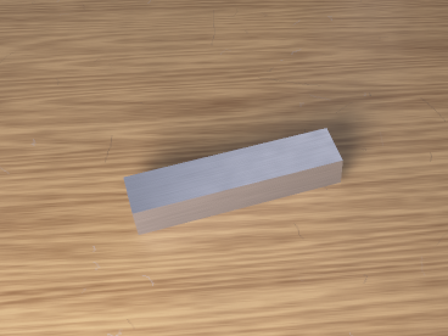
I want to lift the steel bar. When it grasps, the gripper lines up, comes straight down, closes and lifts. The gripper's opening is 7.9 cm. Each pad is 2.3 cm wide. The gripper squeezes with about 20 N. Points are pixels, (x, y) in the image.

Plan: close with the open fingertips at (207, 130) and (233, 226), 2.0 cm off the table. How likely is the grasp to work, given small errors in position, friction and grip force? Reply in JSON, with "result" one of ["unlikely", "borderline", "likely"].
{"result": "borderline"}
